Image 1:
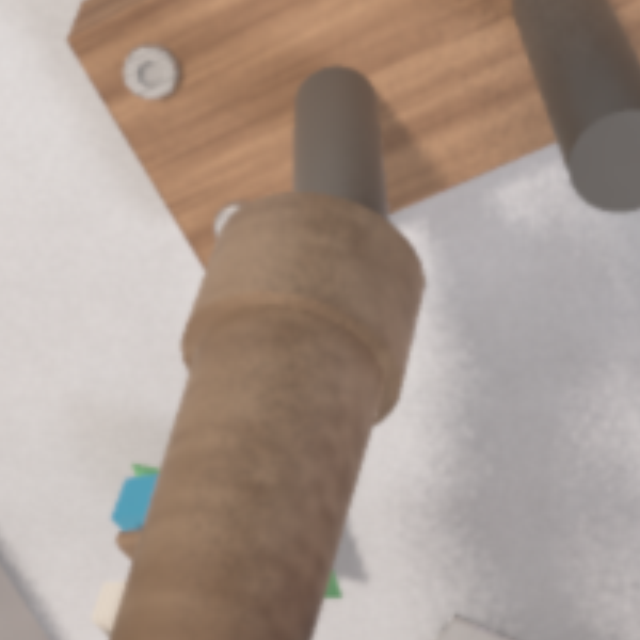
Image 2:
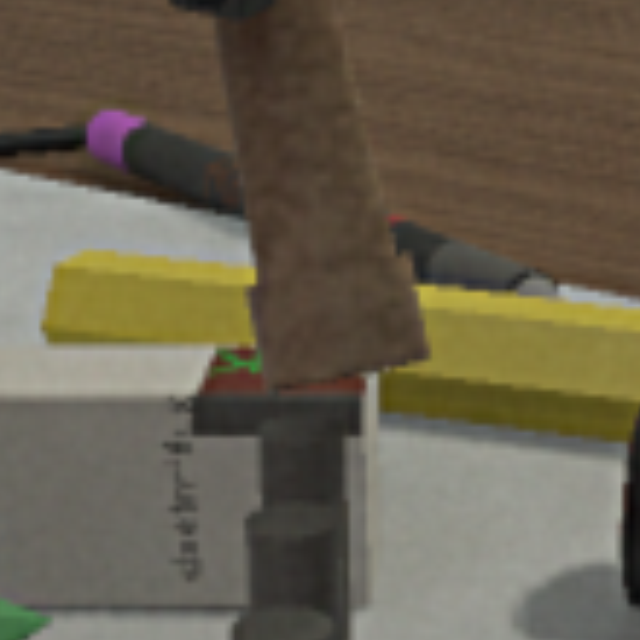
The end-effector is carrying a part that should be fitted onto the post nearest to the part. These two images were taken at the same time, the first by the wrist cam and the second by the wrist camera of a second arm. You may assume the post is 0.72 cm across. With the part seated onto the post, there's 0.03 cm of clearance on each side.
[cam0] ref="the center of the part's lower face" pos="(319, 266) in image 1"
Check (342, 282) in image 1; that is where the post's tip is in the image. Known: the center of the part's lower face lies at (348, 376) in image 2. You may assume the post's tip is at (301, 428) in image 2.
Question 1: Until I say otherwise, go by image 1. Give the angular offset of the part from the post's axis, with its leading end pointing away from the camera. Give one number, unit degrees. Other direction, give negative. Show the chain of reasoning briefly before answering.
Leading end at (319, 266)
20 mm back along its center line: (245, 521)
If it were straight, that would be at (321, 450)
The difference has a component of 84.9 px farther from the camera
At about 14.54 px/mm, that's 84.9 / 14.54 = 5.8 mm
Its tail end leans asin(5.8 / 20) = 17° that way, so its leading end points closer to the camera
Answer: -17
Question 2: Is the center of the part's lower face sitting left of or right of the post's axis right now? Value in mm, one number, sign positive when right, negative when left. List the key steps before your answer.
Leading end at (319, 266), post at (342, 282)
Gap along the axis ≈ 4.5 mm
Pushed straight on, it lands at (319, 234)
Its miss has a component of 22.3 px left
Scale that way ≈ 14.83 px/mm
Offset = 22.3 / 14.83 = 1.5 mm
Answer: -1.5
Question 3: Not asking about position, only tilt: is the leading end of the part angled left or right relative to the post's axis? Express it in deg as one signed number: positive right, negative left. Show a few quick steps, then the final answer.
Leading end at (319, 266)
20 mm back along its center line: (245, 521)
If it were straight, that would be at (321, 450)
The difference has a component of 81.2 px left
At about 18.35 px/mm, that's 81.2 / 18.35 = 4.4 mm
Its tail end leans asin(4.4 / 20) = 13° that way, so its leading end points right
Answer: 13
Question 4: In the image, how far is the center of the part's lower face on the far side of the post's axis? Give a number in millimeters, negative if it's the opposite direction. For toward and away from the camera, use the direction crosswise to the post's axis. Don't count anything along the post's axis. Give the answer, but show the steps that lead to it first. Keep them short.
Image 1: leading end at (319, 266), post at (342, 282)
Image 2: leading end at (348, 376), post at (301, 428)
Let g be the gap along the axis, d the offset away from image 1's camera, and s the offset to the right in image 1
s ≈ -1.5 mm
In image 1 it looks -1.1 mm out along the axis: 0.5 g + 0.87 d + 0.01 s = -1.1
In image 2 it looks 4.1 mm out along the axis: 0.94 g + 0.15 d - 0.3 s = 4.1
Solving: g = 4.5 mm, d = -3.8 mm
Answer: -3.8
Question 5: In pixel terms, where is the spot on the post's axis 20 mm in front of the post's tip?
(349, 456)
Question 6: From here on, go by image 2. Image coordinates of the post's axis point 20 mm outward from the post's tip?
(291, 192)
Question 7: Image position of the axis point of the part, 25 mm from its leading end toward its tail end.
(287, 76)
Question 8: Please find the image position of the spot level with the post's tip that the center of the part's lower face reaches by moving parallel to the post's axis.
(350, 428)
